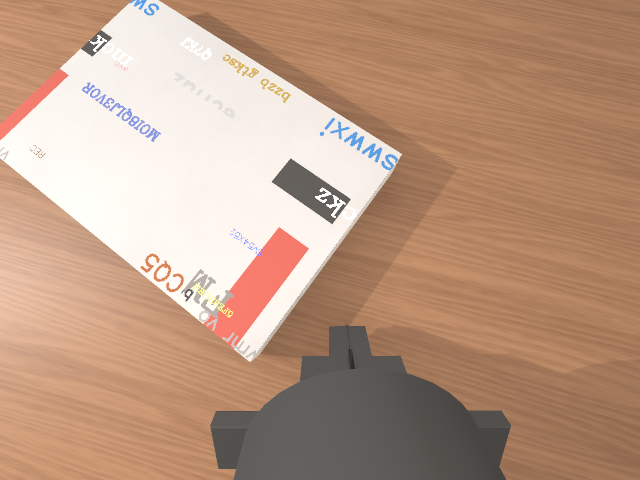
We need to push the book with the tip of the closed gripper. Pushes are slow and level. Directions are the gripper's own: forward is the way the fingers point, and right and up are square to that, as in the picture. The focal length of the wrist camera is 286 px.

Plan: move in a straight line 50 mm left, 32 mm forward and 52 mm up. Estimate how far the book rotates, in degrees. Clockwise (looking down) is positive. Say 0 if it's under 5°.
0

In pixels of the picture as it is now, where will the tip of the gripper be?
(248, 221)

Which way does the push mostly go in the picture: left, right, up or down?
up

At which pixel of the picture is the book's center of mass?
(196, 157)

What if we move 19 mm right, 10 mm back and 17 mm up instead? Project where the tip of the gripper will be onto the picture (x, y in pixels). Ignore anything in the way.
(392, 326)

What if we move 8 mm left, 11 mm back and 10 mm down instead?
(329, 377)

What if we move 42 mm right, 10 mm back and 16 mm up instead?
(447, 328)

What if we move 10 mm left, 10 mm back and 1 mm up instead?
(326, 356)
